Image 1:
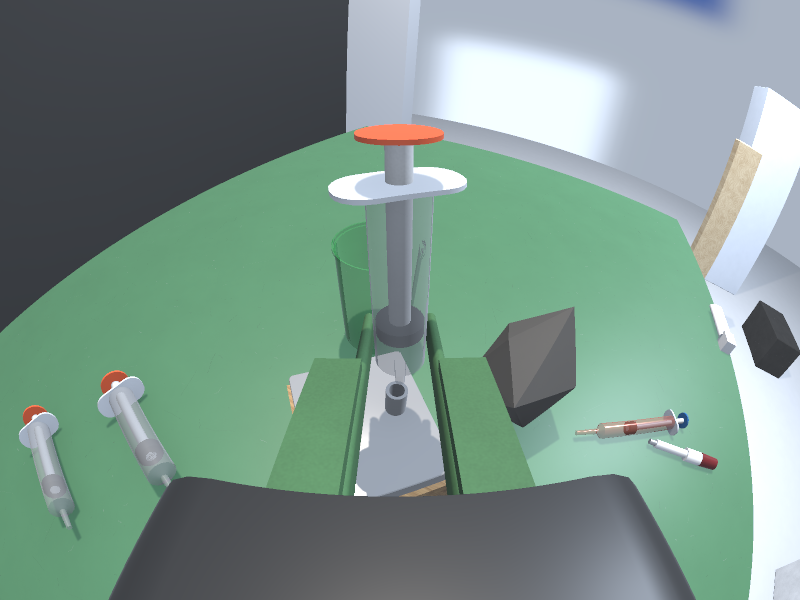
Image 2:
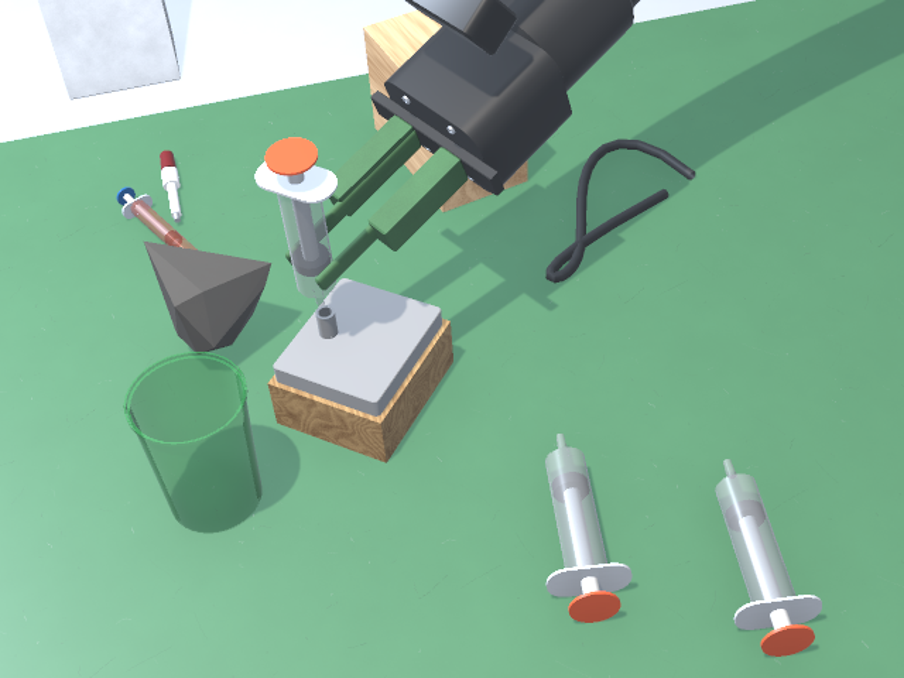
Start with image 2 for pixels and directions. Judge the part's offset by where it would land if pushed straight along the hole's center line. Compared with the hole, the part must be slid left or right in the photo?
Right

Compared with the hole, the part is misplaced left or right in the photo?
Left

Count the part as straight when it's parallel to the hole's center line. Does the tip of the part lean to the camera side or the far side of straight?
It leans to the far side, by 5°.

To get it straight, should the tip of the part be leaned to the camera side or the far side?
Lean it 5° to the camera side.
